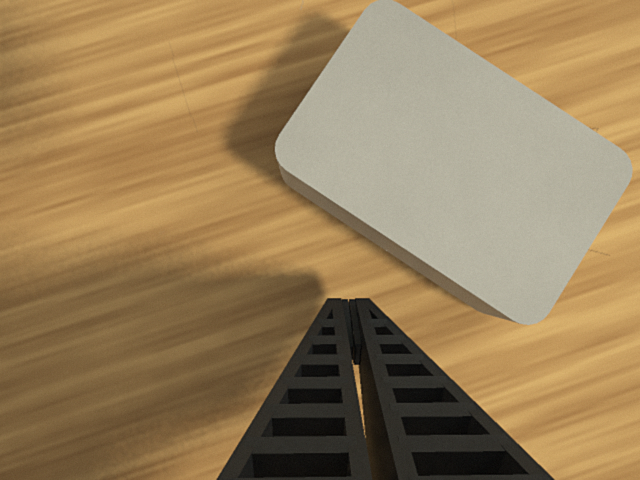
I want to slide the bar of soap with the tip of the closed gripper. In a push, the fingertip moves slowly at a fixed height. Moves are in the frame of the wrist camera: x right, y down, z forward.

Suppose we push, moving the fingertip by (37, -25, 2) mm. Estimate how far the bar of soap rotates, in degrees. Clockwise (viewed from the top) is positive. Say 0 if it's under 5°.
-30
